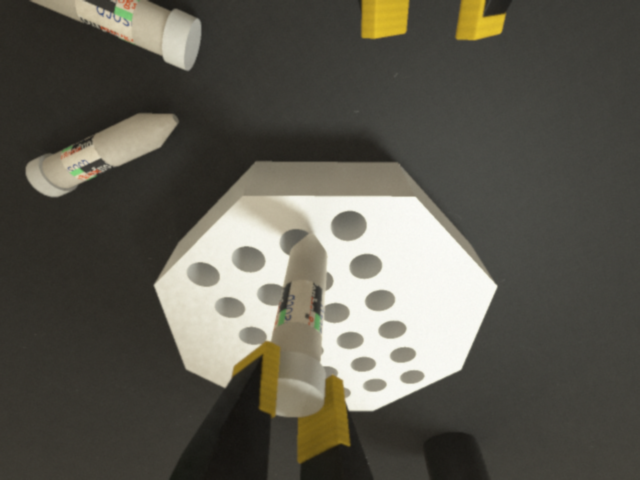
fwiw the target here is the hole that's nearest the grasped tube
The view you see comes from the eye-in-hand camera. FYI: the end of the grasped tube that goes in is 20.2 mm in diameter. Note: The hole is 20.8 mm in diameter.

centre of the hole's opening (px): [296, 243]
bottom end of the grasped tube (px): [311, 236]
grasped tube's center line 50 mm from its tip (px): [302, 300]
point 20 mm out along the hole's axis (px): [295, 265]
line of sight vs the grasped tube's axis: 35.3°
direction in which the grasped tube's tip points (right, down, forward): [0.06, -0.58, 0.81]
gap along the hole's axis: 1 mm
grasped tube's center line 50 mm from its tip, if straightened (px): [309, 300]
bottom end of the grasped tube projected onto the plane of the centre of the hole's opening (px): [311, 235]

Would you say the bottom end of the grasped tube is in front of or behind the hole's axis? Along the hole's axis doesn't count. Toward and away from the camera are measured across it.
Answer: in front
